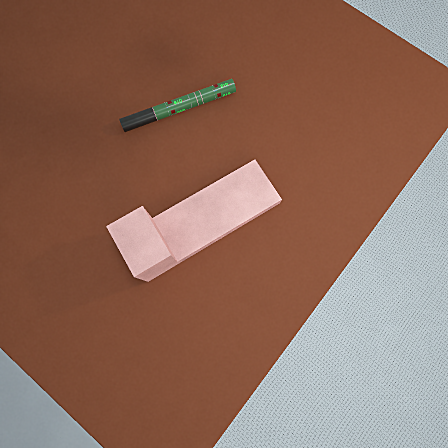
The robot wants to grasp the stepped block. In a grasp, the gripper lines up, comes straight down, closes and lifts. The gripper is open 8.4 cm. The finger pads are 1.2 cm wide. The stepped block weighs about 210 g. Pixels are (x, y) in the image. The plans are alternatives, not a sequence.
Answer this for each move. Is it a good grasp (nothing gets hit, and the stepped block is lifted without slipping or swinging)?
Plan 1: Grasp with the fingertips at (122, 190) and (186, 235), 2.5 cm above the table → No.
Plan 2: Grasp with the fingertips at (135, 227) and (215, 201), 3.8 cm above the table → No.
